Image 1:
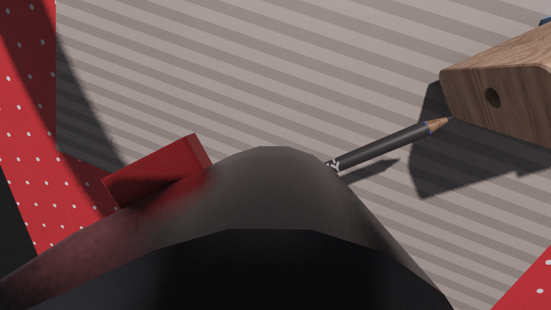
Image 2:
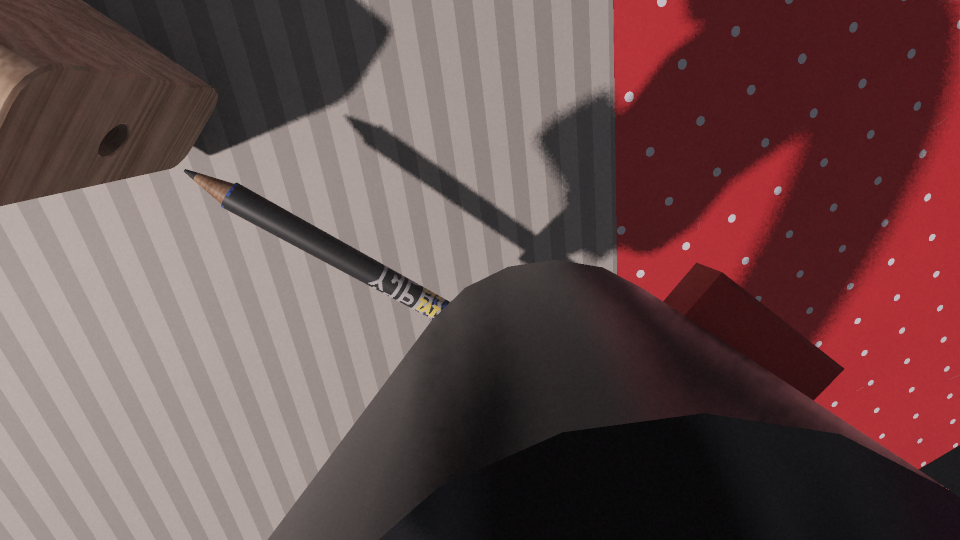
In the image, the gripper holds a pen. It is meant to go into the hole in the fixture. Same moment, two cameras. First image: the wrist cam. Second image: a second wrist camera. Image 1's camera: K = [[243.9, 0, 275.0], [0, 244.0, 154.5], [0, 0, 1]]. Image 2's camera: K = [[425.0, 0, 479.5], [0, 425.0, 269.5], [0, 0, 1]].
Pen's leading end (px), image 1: (453,116)
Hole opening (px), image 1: (492,98)
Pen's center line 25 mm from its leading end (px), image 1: (402,137)
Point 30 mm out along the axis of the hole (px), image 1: (424,124)
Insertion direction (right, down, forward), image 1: [0.87, -0.38, -0.31]
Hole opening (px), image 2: (114,141)
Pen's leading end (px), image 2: (184,170)
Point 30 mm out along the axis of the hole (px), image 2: (225,205)
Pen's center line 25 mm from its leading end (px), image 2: (270,217)
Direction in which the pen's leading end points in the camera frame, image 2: [-0.80, -0.49, -0.35]
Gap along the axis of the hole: 16.5 mm
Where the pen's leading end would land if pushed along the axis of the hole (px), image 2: (122,133)
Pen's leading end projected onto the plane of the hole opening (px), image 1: (491,102)

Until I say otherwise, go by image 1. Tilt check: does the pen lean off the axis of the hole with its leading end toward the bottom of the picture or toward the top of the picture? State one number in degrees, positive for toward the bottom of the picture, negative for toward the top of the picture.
-2

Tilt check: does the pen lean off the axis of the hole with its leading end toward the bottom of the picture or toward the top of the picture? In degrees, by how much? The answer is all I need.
2 degrees up

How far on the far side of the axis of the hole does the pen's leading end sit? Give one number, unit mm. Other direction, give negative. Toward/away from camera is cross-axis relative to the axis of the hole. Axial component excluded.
+2.4

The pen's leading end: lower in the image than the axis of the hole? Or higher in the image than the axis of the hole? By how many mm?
1.6 mm lower

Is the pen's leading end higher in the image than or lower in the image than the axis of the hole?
Lower

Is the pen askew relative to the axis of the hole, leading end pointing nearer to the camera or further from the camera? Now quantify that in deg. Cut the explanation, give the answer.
1 degree nearer

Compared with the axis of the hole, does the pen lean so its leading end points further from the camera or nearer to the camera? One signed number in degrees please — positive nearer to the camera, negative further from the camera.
+1
